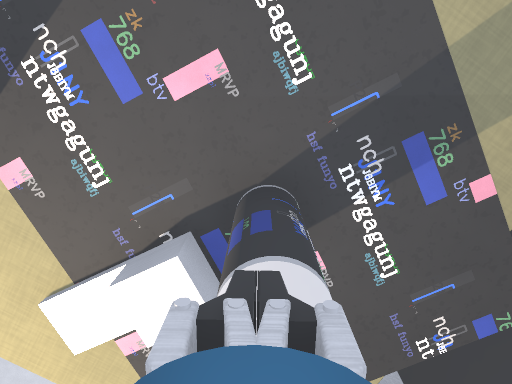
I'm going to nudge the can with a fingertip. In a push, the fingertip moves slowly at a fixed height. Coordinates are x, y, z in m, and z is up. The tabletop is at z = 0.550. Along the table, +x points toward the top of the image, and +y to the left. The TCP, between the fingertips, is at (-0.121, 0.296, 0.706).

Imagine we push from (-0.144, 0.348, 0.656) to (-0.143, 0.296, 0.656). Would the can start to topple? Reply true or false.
true
